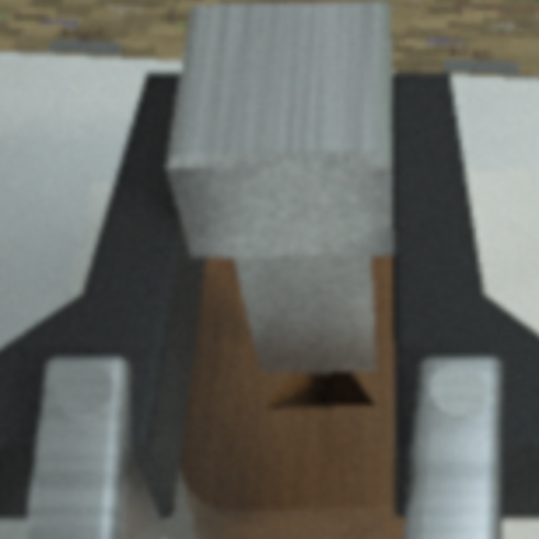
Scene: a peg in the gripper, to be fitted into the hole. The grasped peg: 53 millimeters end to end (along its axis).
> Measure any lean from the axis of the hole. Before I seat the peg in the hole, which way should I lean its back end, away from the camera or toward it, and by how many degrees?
Away from the camera, by 9 degrees.

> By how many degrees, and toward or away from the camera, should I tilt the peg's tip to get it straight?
9 degrees, toward the camera.

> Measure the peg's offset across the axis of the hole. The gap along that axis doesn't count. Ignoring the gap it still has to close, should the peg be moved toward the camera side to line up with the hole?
No

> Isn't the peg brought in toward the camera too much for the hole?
Yes

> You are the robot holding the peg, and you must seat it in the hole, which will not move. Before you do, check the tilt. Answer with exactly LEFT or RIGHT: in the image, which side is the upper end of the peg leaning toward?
LEFT

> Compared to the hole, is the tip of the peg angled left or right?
Right.
